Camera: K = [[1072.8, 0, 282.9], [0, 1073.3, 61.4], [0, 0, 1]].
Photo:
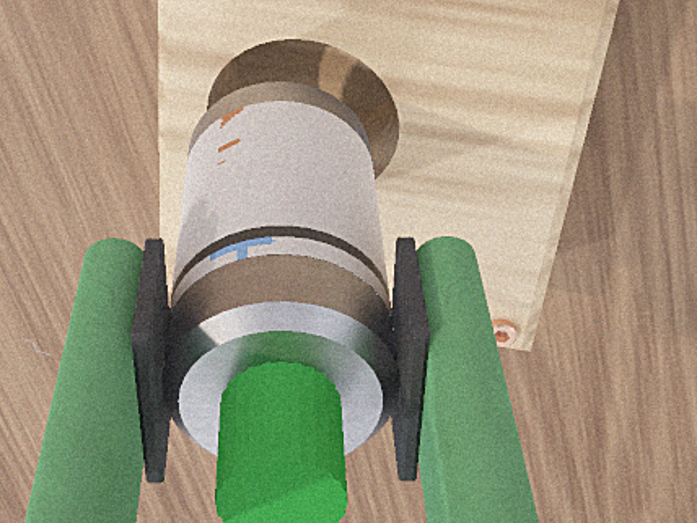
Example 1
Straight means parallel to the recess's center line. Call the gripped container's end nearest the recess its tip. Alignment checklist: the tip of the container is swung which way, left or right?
left
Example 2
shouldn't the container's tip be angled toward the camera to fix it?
yes
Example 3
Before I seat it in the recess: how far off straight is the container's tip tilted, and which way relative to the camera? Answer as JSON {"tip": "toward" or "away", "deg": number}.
{"tip": "away", "deg": 2.4}
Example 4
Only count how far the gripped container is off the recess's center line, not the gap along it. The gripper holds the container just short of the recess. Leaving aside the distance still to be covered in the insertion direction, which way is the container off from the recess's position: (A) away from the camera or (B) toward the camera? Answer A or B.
A
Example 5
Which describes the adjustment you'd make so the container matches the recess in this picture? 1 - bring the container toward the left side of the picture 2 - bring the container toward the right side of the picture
2
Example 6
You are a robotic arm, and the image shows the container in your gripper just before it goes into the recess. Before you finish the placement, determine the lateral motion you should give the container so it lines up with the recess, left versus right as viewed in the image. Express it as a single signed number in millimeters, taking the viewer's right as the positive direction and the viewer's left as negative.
+2.0 mm
